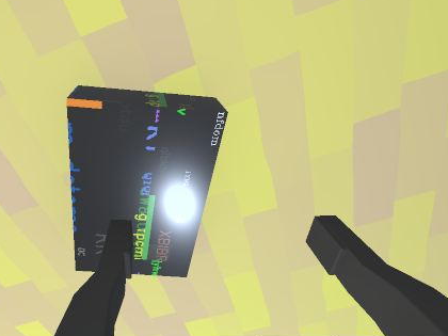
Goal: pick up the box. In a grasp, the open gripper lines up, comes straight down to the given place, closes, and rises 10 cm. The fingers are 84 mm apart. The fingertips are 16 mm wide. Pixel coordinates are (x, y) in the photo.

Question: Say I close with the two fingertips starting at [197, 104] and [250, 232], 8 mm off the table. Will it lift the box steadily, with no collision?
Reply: No.
